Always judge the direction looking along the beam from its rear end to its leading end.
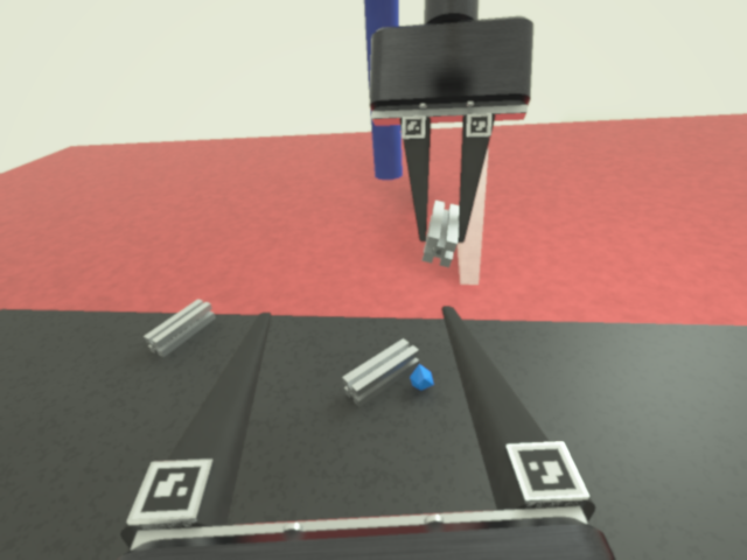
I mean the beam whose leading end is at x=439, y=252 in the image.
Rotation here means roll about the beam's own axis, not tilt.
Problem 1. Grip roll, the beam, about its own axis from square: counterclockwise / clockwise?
counterclockwise
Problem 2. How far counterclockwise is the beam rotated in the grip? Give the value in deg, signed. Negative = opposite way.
+14
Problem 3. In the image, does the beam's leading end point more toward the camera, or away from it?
toward
